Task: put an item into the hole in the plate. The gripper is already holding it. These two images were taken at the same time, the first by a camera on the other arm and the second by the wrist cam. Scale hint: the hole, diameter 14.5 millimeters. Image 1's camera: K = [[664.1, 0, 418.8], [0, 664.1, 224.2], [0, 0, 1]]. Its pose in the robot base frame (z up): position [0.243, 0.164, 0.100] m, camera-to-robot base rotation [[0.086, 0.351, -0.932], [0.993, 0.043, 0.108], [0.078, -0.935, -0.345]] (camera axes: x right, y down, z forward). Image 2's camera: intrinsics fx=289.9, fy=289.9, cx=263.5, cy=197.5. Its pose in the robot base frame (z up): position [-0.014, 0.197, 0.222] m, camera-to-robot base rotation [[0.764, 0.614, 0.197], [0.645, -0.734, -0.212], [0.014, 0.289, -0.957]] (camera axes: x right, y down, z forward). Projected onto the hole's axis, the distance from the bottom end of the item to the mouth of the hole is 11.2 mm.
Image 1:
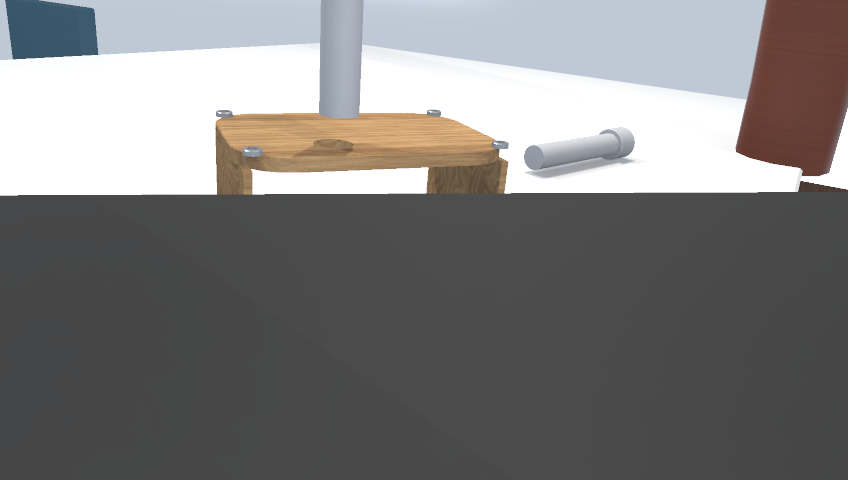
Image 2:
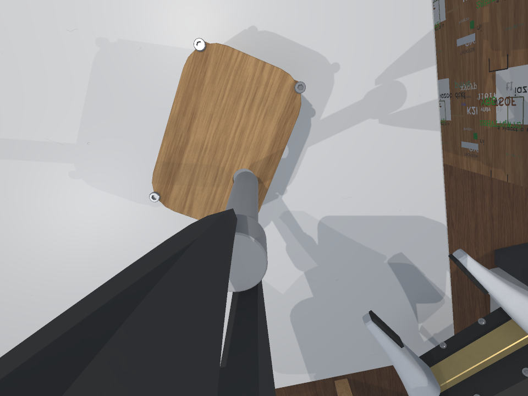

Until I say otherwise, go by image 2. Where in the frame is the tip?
(246, 183)
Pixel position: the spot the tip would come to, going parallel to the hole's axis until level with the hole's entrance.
(247, 178)
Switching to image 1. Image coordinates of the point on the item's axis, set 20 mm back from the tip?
(340, 56)
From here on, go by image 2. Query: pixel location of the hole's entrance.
(244, 179)
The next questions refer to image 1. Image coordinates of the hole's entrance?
(333, 143)
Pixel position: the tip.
(339, 114)
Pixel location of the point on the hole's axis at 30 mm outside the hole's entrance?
(336, 59)
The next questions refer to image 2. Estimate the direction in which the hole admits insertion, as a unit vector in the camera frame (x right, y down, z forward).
[-0.01, -0.29, 0.96]
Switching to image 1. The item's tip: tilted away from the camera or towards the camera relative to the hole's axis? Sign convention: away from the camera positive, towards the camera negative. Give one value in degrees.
+1
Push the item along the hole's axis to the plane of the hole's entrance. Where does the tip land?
(338, 144)
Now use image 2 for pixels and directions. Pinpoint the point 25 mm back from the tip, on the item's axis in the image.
(244, 195)
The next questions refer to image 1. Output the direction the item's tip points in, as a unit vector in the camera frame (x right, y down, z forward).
[-0.07, 0.93, 0.36]
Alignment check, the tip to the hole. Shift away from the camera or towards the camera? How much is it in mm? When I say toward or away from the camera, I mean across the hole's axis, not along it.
away, 1 mm
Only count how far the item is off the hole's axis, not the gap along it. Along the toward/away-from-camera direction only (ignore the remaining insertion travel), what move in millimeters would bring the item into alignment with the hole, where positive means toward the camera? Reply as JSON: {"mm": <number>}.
{"mm": -1}
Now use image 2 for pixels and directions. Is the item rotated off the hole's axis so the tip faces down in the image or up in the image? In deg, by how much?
up, 1°
